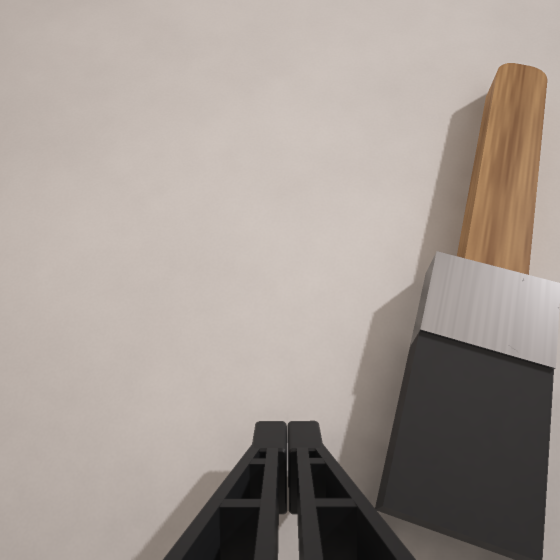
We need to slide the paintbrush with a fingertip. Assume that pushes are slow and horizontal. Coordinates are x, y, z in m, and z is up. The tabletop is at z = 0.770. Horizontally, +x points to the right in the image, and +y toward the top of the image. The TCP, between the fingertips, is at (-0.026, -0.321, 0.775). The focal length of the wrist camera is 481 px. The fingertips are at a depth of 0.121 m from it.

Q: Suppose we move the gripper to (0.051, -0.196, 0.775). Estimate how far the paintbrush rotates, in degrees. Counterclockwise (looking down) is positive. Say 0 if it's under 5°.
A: 0
